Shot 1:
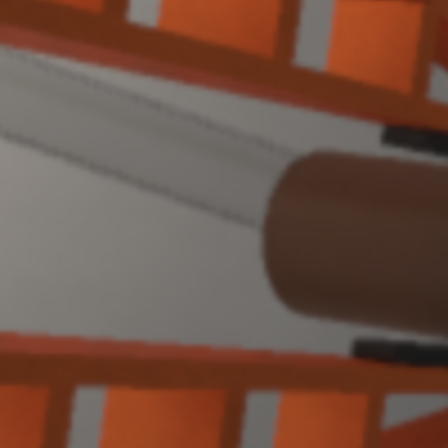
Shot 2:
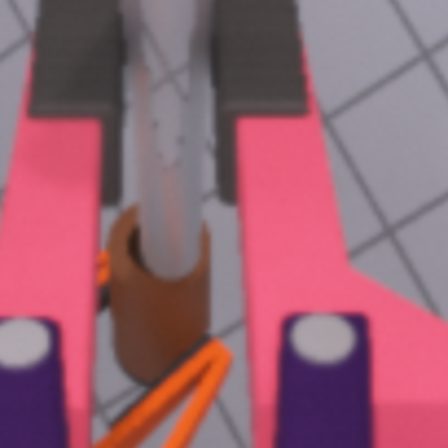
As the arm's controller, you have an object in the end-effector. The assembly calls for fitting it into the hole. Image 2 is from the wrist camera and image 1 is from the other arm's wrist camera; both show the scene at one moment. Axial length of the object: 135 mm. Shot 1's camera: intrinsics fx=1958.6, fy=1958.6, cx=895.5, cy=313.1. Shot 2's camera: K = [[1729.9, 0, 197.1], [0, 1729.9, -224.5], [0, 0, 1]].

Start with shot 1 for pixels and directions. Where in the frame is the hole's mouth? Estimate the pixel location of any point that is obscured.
[320, 233]

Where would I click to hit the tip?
[292, 197]

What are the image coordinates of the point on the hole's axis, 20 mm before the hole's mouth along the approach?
[157, 211]

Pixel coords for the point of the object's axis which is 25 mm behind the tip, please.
[70, 116]

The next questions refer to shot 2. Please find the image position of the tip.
[170, 249]

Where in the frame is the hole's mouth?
[159, 245]

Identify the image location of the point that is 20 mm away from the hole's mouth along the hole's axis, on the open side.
[157, 177]

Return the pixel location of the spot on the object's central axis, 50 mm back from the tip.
[169, 162]

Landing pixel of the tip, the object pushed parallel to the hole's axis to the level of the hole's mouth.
[170, 260]

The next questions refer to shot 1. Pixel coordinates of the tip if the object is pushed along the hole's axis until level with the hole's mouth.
[320, 201]

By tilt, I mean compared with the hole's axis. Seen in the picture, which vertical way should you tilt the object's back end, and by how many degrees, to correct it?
Down, 11°

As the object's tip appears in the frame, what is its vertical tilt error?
Tip tilted down

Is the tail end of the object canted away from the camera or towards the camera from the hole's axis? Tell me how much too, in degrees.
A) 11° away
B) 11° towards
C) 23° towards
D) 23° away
B

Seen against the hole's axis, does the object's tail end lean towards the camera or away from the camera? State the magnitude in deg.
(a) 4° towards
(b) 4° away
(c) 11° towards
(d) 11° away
c
